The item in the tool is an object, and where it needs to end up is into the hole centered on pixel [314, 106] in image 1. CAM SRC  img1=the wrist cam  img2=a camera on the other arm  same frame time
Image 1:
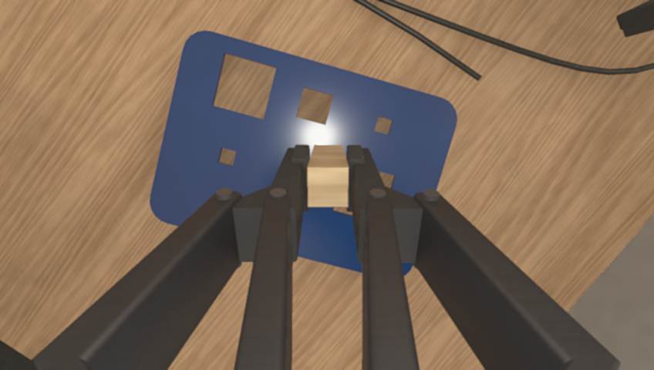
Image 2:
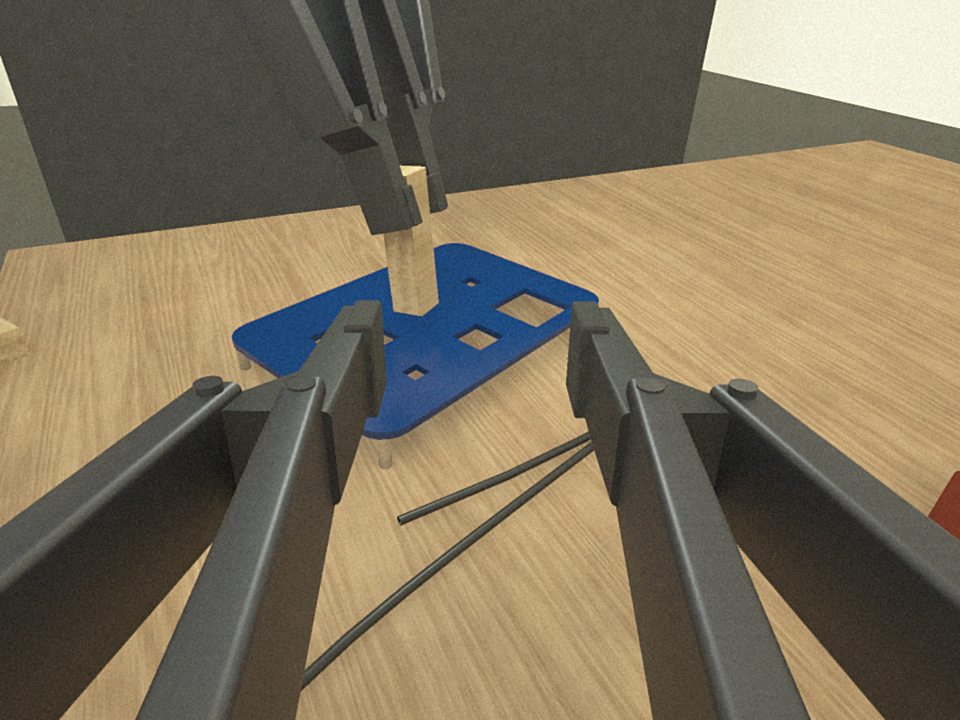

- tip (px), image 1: [328, 158]
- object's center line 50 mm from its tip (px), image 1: [328, 181]
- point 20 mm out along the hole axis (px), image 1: [314, 102]
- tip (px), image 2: [416, 307]
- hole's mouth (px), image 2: [478, 336]
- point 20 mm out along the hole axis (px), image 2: [479, 295]
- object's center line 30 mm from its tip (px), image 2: [408, 241]
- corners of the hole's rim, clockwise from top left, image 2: [452, 336], [476, 323], [504, 335], [480, 350]
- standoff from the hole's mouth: 10.4 mm
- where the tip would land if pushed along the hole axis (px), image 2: [417, 328]
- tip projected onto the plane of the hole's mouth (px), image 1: [327, 157]

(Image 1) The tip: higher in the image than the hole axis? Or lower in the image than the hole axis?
lower

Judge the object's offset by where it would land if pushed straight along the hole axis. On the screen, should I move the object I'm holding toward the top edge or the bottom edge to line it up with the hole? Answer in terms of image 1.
top

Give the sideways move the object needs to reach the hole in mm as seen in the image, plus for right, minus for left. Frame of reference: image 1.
-6.8 mm

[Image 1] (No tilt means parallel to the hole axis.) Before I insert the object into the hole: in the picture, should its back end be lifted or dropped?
Lifted

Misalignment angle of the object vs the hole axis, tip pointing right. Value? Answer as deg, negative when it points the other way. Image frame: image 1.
+1

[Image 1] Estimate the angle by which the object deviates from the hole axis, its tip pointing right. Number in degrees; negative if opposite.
+1

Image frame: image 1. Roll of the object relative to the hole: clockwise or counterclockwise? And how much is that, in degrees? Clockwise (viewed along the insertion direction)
counterclockwise, 15°

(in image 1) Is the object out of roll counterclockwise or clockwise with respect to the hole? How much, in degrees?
counterclockwise, 15°

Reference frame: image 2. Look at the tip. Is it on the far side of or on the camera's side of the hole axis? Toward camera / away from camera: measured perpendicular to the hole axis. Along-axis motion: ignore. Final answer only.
far side

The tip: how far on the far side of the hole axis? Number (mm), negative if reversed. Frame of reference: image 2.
+6.8
